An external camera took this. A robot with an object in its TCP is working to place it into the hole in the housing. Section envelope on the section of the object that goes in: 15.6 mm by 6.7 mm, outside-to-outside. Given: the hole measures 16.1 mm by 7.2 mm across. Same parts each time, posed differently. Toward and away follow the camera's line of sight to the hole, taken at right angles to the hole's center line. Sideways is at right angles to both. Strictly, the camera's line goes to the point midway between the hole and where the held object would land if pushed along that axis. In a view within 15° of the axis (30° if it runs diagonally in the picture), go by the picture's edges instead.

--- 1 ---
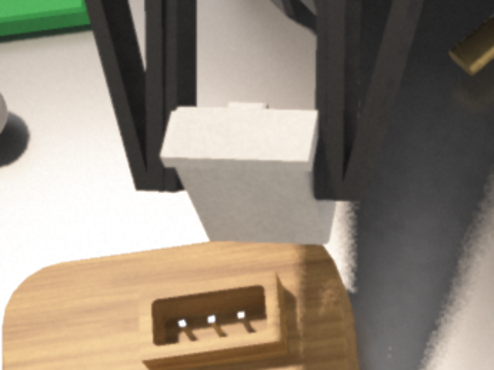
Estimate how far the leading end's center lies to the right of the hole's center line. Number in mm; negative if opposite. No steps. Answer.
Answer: +13.2

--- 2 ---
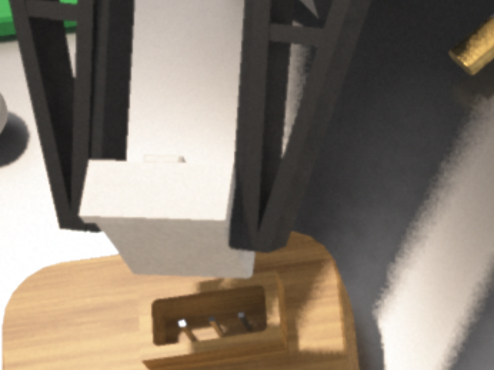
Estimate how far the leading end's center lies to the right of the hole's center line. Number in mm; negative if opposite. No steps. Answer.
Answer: +2.7
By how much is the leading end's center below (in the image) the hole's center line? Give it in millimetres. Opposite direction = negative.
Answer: -1.1

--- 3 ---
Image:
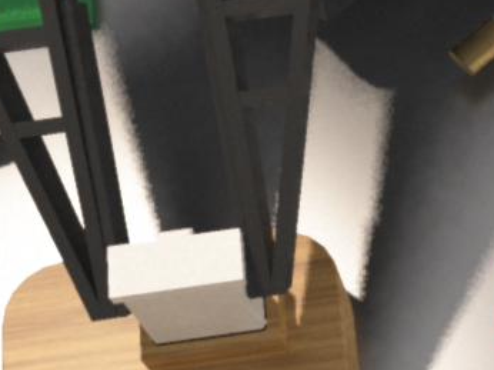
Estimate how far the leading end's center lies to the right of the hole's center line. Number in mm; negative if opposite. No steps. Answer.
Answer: 0.0
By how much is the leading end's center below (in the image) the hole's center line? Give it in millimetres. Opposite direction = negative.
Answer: 0.0

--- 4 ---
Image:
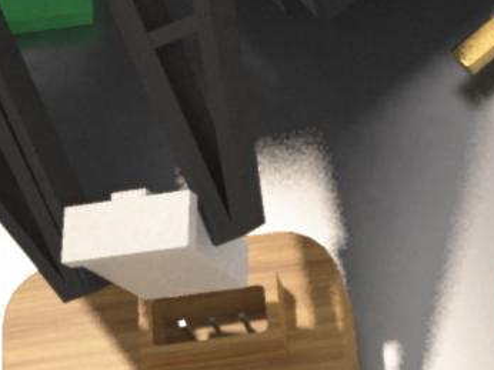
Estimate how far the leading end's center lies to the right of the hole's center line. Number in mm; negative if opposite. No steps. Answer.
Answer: +0.6
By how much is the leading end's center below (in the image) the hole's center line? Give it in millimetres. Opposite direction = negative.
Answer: -2.3

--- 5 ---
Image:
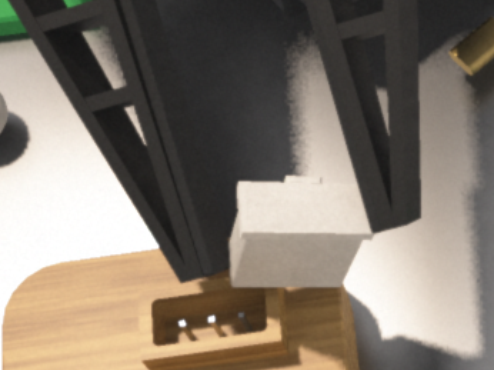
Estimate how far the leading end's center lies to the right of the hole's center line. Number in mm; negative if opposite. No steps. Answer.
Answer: +12.6

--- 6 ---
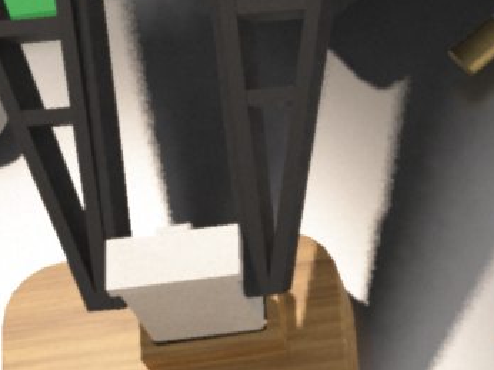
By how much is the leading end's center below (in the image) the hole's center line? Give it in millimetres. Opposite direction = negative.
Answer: 0.0

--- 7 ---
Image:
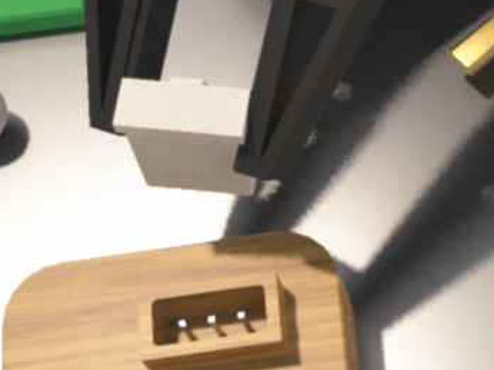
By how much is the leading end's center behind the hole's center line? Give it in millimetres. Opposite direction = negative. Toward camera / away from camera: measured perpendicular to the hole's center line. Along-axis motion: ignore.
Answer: +19.8

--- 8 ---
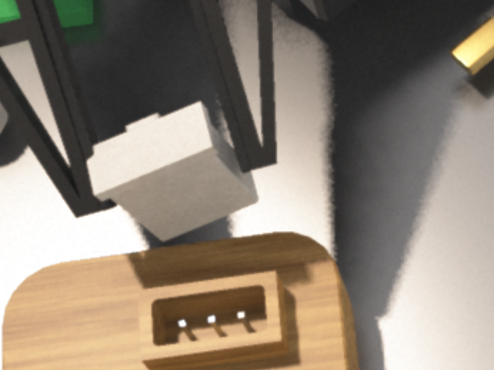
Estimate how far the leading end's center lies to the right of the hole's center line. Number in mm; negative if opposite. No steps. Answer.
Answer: +7.7
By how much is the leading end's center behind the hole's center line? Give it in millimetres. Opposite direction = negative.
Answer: +14.8
